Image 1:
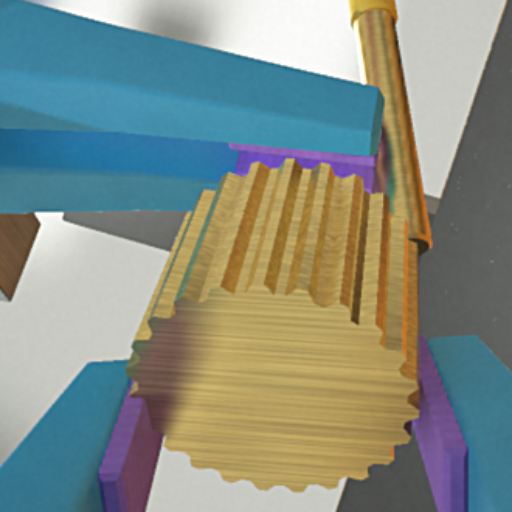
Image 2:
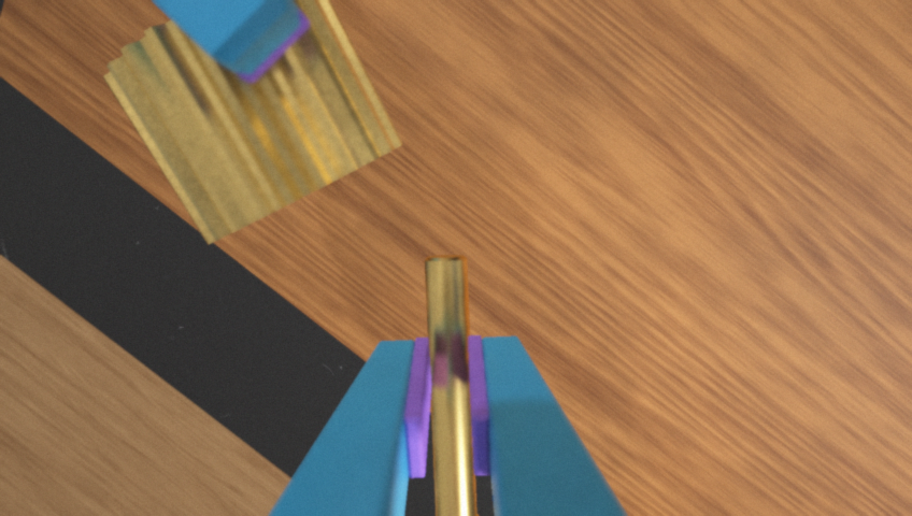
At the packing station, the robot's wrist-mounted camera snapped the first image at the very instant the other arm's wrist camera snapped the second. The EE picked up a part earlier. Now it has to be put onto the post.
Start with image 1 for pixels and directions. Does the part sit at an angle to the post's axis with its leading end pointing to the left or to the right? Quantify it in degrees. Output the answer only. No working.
Right, 7°
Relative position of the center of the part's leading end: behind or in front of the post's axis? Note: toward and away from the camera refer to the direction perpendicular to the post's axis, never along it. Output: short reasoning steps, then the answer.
Image 1: leading end at x=297, y=263, post at x=408, y=248
Image 2: leading end at x=308, y=192, post at x=445, y=256
Let g be the gap along the axis, d the offset away from image 1's camera, and s the offset to the right in image 1
s ≈ -14.9 mm
In image 1 it looks -0.2 mm out along the axis: 0.88 g + 0.48 d + 0.03 s = -0.2
In image 2 it looks -18.4 mm across the axis (right is positive): 1.0 d - 0.06 s = -18.4
Solving: g = 10.8 mm, d = -19.3 mm
Answer: In front
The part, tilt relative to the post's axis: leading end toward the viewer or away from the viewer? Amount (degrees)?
Away, 25°
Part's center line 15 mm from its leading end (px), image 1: x=280, y=349
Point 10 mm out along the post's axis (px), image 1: x=417, y=310
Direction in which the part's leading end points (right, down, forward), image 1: [0.12, -0.58, 0.81]
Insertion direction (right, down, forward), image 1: [-0.06, -0.86, 0.51]
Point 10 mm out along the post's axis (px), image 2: x=443, y=196
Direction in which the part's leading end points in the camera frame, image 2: [0.44, 0.87, 0.24]
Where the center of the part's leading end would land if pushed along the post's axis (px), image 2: x=313, y=271
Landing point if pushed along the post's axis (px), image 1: x=292, y=188
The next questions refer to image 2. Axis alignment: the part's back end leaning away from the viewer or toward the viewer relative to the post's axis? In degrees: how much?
Toward, 7°
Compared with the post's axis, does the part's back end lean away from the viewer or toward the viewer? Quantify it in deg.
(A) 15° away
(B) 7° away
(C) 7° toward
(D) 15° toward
C
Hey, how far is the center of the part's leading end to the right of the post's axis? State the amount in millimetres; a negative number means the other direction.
-20.0
